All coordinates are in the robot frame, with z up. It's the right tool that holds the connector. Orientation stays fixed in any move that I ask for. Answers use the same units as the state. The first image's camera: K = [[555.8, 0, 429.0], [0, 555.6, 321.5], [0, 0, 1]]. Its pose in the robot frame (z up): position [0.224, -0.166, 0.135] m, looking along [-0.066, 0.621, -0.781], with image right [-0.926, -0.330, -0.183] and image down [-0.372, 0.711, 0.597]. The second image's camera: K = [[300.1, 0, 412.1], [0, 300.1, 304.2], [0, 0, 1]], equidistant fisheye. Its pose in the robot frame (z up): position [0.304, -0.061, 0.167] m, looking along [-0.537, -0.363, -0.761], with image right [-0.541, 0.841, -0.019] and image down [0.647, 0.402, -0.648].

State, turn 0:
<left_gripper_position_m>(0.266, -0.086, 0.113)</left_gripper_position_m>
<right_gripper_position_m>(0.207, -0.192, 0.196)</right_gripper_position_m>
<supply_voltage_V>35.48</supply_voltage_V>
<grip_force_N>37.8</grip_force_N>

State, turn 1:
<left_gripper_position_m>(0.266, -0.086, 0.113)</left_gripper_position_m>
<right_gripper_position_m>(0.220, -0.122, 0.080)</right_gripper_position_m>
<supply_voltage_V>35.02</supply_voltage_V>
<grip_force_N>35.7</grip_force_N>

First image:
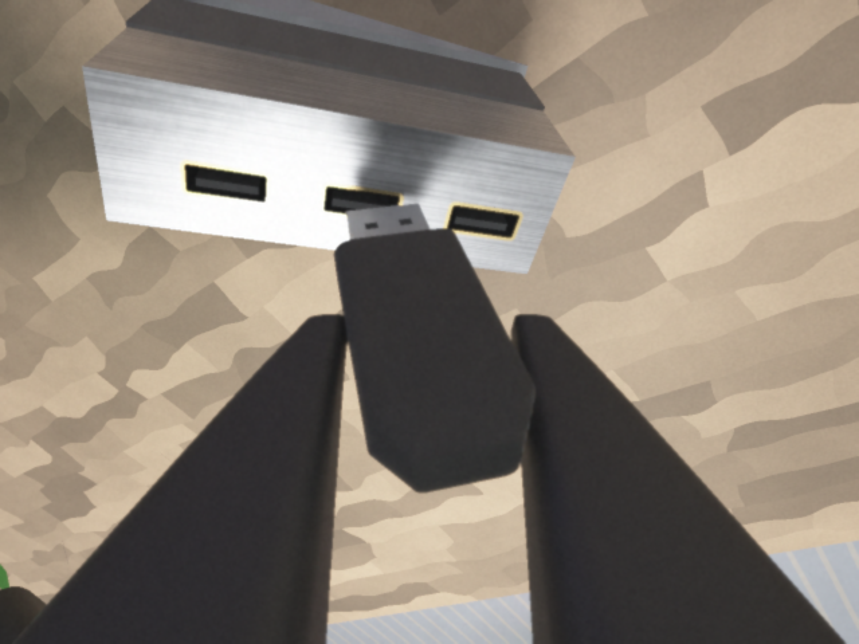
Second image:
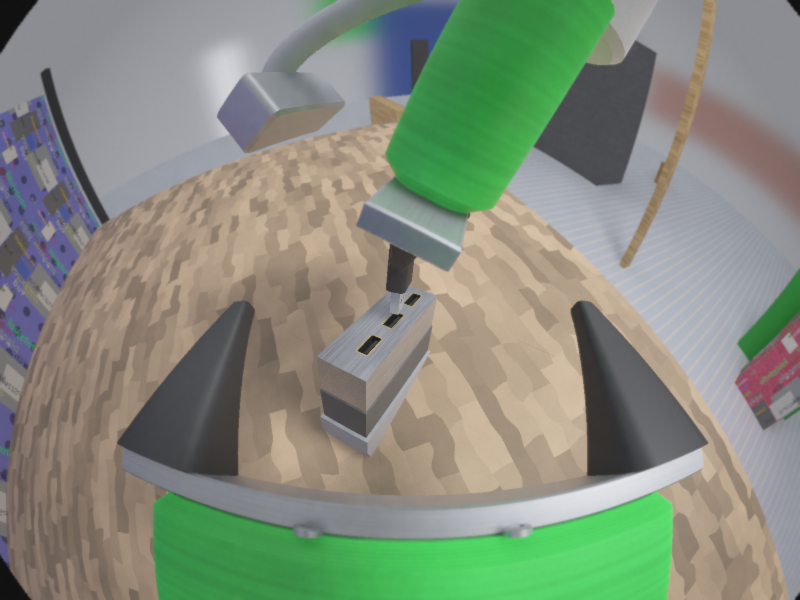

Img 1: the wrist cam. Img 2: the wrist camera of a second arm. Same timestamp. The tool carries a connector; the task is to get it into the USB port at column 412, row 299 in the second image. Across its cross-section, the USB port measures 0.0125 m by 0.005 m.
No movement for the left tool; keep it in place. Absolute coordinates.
(0.266, -0.086, 0.113)
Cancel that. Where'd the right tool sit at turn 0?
(0.207, -0.192, 0.196)
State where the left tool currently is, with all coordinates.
(0.266, -0.086, 0.113)
